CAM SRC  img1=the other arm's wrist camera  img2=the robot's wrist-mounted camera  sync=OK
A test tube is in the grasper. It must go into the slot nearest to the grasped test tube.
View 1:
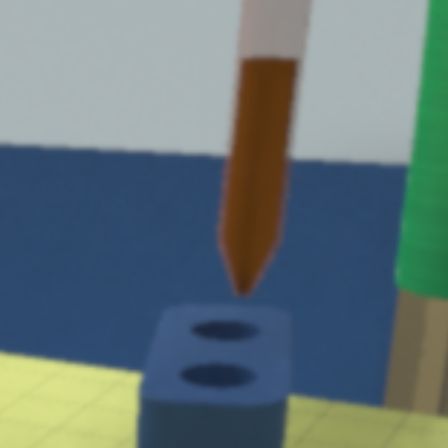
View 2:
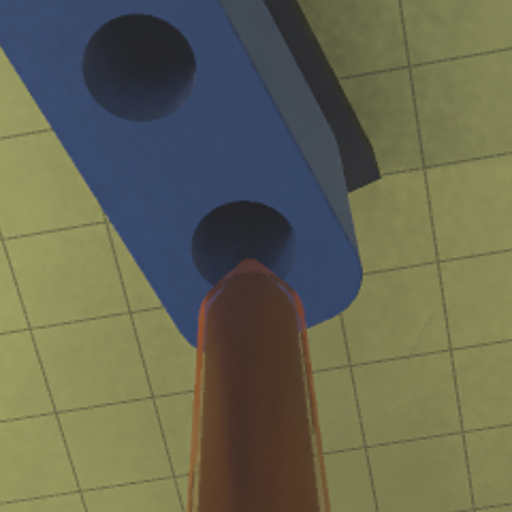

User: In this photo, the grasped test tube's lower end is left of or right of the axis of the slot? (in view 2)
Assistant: Right
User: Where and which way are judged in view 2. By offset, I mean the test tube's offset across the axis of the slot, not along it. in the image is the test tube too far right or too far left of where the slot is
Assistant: too far right
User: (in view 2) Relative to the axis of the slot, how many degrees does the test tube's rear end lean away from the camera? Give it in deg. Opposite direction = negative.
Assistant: -1
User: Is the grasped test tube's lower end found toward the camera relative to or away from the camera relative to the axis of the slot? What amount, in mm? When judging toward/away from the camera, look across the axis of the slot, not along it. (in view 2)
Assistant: Toward, 7.3 mm
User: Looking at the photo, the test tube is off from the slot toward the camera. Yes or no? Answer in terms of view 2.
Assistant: Yes
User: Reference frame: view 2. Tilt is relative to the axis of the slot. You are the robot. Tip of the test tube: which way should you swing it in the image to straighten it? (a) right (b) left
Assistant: a
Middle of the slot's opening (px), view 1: [218, 375]
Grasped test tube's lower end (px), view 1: [242, 295]
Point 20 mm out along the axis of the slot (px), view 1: [223, 295]
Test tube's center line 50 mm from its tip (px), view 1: [268, 76]
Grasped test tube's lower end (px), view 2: [249, 269]
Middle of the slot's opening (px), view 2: [244, 248]
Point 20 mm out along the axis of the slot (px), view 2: [242, 316]
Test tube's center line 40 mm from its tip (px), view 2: [256, 457]
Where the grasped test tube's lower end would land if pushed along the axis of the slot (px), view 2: [251, 211]
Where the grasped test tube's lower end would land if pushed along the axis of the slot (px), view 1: [237, 368]
